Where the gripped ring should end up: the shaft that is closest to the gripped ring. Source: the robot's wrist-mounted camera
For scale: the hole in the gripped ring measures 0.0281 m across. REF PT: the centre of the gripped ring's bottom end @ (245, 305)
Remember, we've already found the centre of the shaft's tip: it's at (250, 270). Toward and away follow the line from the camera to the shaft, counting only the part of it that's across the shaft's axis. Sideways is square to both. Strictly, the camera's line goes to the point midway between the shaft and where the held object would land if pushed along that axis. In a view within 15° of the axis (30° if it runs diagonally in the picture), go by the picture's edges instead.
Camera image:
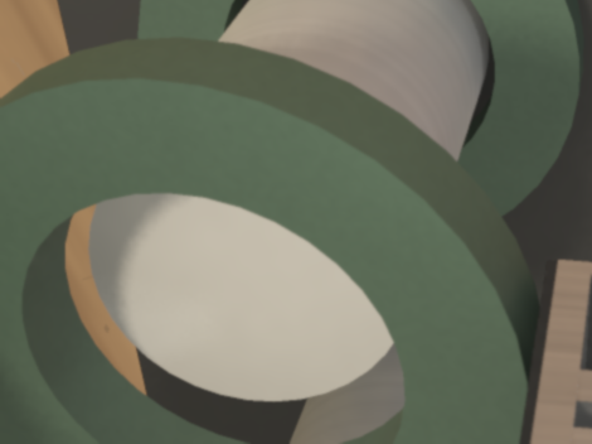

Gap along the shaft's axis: 5.5 mm
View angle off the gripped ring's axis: 47°
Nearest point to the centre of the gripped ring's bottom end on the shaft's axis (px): (227, 314)

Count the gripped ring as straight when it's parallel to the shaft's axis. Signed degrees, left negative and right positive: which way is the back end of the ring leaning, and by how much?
-4°

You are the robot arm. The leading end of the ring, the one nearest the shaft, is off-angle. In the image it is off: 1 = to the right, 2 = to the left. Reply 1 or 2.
1

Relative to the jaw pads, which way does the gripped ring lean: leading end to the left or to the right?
Right
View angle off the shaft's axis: 39°
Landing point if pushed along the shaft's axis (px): (267, 262)

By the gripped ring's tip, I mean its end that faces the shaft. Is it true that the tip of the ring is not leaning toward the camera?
No

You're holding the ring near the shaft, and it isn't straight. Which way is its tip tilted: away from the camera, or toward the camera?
toward
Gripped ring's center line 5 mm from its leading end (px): (215, 353)

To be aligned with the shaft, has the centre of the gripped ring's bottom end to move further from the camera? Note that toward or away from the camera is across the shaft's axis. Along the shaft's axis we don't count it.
Yes

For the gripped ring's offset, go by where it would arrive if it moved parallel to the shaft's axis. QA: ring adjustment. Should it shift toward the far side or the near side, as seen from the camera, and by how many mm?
Far side, 1.4 mm

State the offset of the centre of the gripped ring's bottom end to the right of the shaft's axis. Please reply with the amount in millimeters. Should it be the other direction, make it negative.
0.9

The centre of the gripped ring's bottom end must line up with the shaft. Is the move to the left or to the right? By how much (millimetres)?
0.9 mm left
